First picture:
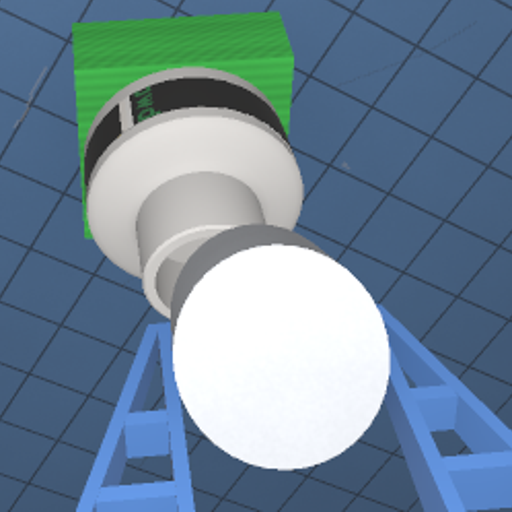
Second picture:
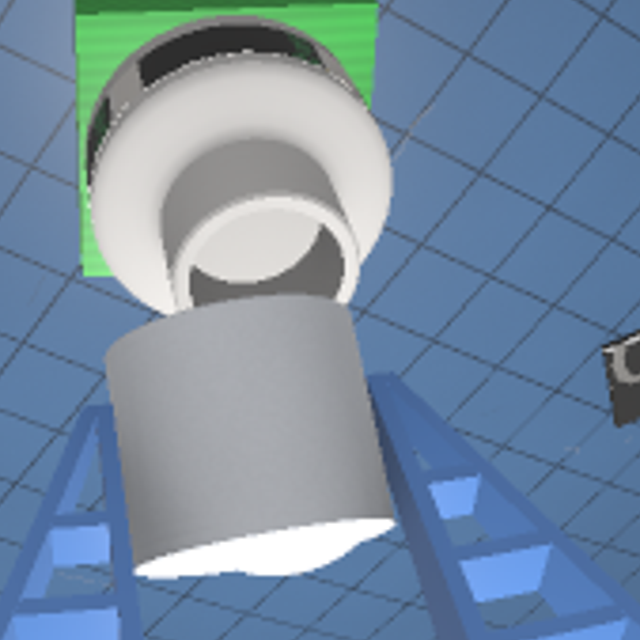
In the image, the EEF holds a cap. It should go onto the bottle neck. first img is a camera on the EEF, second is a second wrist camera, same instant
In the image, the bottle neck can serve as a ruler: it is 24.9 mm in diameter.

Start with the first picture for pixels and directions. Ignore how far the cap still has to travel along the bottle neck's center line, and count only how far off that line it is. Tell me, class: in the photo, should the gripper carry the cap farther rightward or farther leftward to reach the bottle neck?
It should carry it farther leftward.
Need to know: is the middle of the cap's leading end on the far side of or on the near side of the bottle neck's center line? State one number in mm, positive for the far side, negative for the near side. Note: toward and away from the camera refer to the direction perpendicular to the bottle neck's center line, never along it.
-0.3
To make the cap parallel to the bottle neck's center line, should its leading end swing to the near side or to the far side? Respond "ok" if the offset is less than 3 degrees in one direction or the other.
Near side
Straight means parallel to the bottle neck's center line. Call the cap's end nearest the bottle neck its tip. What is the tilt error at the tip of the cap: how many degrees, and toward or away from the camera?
36.1° away from the camera
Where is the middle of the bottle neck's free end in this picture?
(211, 279)
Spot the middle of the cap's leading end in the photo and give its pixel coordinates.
(259, 315)
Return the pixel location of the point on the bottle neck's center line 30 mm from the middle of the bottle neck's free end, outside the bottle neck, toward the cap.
(242, 425)
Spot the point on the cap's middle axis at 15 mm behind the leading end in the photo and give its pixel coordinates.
(270, 336)
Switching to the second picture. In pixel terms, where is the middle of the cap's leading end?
(227, 339)
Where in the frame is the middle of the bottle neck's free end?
(267, 277)
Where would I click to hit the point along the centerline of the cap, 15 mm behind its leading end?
(249, 457)
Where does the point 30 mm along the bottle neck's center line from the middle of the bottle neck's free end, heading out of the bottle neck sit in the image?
(312, 425)
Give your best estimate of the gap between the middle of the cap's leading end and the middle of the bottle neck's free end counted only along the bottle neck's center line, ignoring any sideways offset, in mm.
10.6 mm
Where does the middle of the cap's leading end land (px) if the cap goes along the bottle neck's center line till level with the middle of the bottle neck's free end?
(216, 291)
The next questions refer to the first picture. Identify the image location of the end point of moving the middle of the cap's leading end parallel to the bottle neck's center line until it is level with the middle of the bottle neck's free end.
(247, 269)
